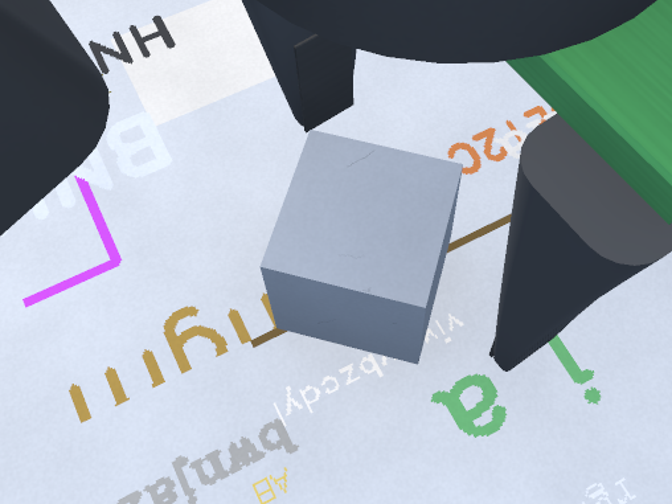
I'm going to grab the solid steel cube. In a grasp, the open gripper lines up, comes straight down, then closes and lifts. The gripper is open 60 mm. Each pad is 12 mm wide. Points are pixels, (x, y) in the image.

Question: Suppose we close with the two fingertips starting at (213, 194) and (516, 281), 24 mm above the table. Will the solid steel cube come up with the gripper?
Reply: Yes.
